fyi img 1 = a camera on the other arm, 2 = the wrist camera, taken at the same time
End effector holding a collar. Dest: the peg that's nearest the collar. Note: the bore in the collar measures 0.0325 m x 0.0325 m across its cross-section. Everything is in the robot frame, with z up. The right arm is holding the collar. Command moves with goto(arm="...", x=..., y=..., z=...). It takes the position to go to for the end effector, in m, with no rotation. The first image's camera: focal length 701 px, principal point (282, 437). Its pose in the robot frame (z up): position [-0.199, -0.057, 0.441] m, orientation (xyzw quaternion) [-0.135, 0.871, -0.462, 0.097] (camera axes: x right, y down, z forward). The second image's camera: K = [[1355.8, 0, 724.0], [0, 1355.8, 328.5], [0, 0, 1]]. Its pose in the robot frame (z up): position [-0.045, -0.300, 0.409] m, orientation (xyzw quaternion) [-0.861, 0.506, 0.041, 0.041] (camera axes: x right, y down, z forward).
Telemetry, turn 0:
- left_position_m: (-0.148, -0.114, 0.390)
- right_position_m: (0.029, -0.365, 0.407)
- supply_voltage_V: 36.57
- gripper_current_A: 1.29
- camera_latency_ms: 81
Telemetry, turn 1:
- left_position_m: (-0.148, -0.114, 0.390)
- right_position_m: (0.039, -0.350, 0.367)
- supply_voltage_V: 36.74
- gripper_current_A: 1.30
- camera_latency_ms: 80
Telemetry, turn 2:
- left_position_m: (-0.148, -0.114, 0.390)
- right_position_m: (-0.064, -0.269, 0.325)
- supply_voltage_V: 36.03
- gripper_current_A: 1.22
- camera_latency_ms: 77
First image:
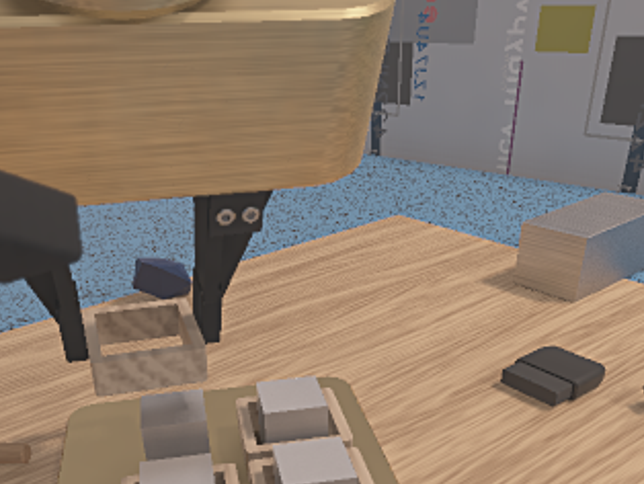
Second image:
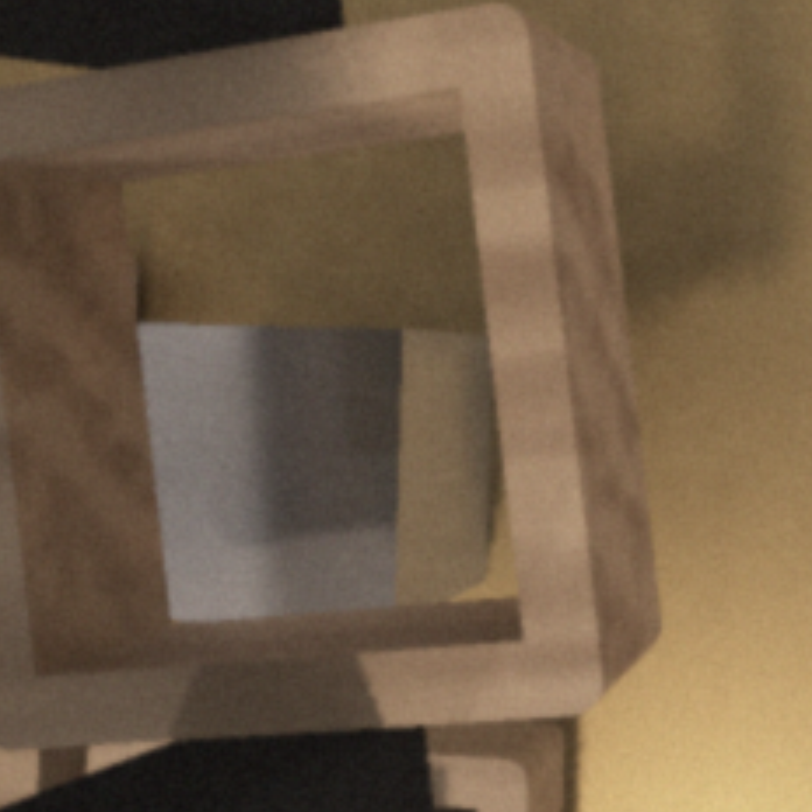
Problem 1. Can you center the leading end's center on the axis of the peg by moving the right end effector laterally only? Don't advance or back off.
goto(arm="right", x=-0.078, y=-0.261, z=0.325)
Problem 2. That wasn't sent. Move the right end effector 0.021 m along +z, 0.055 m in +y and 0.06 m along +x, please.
goto(arm="right", x=-0.004, y=-0.214, z=0.346)
